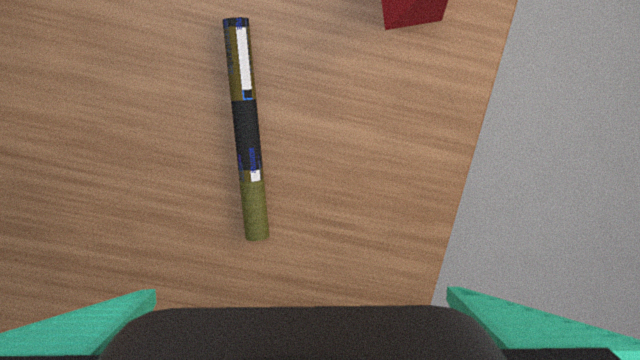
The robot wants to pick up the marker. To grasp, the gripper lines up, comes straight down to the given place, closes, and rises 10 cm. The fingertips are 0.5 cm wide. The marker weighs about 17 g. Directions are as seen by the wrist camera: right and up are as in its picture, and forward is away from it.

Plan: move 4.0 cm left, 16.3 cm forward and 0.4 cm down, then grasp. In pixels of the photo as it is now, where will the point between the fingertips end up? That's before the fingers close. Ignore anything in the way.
(251, 241)

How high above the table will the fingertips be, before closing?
1.5 cm

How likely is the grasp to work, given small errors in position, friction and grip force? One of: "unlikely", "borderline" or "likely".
unlikely
